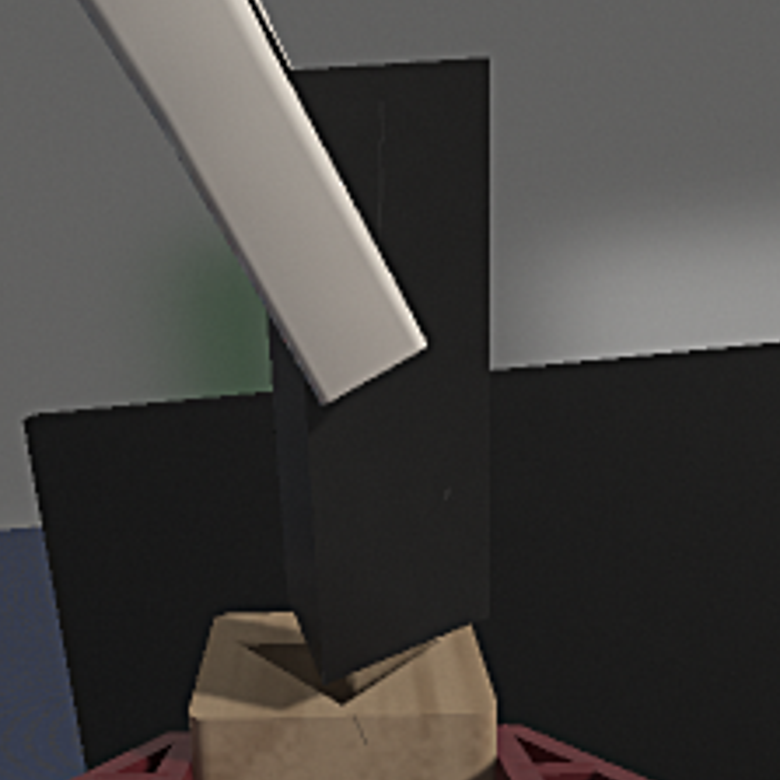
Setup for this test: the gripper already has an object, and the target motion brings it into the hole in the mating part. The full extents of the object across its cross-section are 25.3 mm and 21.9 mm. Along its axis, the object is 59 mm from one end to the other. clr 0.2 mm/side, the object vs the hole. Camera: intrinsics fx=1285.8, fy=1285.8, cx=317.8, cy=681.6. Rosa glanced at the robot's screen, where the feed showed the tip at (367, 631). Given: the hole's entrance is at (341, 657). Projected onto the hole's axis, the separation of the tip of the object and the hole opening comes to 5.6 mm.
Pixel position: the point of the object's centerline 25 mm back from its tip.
(357, 416)

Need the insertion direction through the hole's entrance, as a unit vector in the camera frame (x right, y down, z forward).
[0.03, 0.94, 0.35]

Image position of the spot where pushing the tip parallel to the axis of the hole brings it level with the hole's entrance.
(367, 677)

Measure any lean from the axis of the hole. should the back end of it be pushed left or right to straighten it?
right

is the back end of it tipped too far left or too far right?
left

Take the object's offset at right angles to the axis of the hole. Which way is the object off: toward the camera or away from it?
Toward the camera, 7.1 mm.

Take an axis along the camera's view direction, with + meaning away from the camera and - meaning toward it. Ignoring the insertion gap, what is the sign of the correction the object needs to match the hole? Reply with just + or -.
+

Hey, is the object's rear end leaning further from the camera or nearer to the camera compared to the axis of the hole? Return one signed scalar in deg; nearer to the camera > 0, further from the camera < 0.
+5

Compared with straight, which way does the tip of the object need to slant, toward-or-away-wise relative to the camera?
Toward the camera

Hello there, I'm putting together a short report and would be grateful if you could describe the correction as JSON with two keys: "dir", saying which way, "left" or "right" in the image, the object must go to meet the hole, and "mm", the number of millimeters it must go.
{"dir": "left", "mm": 3.1}

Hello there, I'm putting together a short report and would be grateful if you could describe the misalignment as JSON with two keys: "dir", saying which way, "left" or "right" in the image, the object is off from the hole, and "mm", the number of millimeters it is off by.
{"dir": "right", "mm": 3.1}

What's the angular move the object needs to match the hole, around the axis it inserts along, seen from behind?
20 degrees counterclockwise

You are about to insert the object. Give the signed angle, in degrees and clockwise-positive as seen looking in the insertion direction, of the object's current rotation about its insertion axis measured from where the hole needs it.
+20°

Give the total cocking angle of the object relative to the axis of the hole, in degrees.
6
